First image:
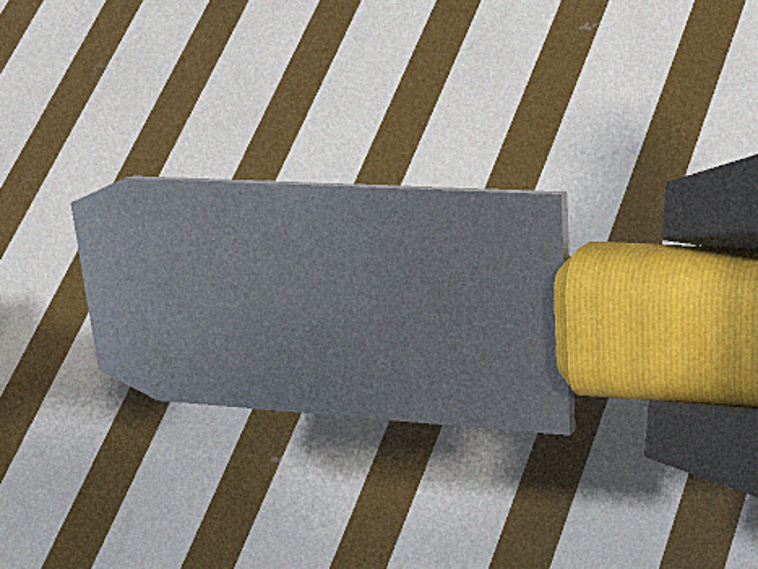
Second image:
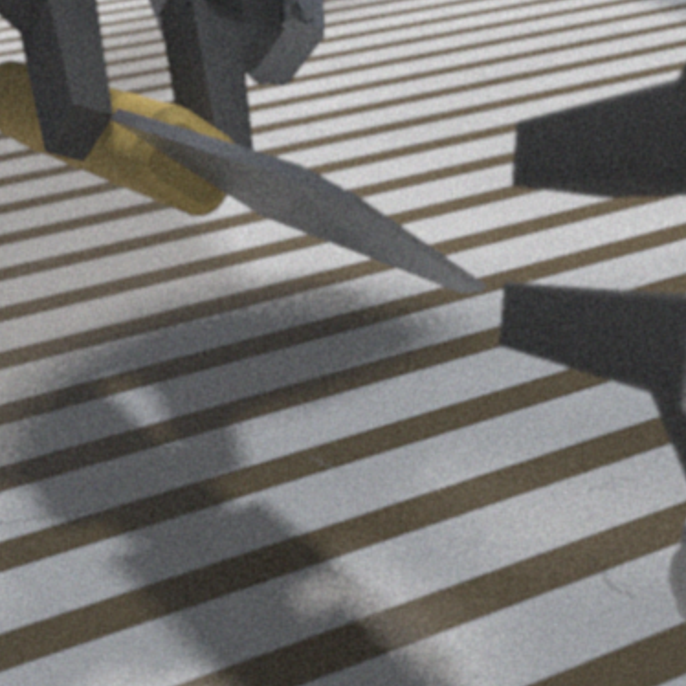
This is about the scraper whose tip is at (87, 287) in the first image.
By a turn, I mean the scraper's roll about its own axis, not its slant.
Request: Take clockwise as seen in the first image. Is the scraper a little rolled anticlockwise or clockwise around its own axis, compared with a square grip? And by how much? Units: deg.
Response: 17 degrees anticlockwise

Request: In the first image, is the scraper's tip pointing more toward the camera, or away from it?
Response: Away

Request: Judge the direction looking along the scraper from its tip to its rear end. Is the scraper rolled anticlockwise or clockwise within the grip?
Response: Clockwise

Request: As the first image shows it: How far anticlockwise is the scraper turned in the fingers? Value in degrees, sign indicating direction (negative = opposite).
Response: 17

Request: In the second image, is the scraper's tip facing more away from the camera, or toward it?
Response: Toward
